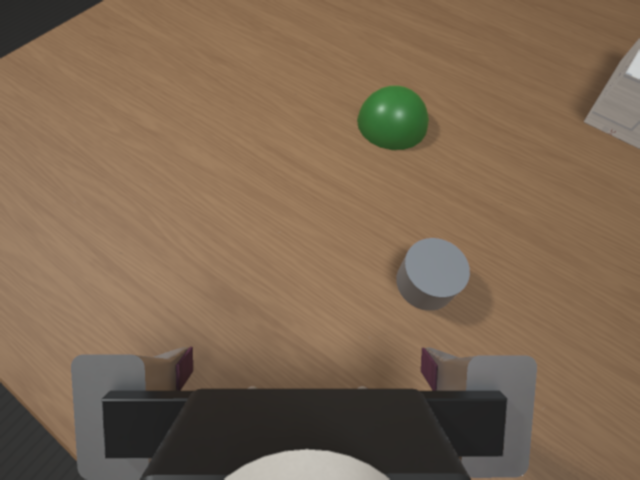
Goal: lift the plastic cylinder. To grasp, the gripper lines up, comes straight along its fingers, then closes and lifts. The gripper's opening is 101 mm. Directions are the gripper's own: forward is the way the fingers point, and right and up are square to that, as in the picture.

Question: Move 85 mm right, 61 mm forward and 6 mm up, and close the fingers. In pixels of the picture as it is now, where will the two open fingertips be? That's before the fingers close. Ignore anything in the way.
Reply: [365, 305] and [529, 306]

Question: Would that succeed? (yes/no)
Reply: no

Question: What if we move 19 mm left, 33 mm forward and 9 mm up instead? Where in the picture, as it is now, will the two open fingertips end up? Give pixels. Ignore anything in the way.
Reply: [175, 314] and [368, 315]
